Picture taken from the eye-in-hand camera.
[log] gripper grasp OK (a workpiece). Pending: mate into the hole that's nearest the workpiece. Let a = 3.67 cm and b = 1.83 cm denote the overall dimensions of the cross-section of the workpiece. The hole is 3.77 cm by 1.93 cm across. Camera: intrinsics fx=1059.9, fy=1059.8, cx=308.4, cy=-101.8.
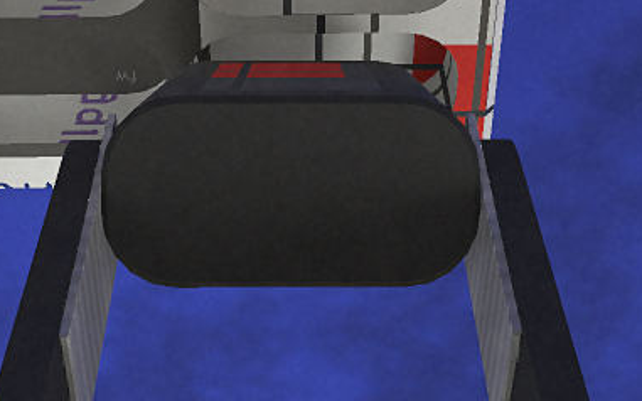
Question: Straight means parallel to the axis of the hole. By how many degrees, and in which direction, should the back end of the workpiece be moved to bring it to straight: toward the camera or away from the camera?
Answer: 34°, away from the camera
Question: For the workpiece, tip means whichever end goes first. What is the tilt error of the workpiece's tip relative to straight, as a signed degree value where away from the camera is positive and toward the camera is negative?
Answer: +34°
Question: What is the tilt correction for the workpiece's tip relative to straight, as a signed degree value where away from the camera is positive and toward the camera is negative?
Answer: -34°
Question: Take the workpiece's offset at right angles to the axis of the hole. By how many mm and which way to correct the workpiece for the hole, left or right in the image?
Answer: 4.3 mm right
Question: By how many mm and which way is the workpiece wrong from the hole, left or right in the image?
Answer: 4.3 mm left
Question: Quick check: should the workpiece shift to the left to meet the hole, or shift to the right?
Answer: It should shift to the right.
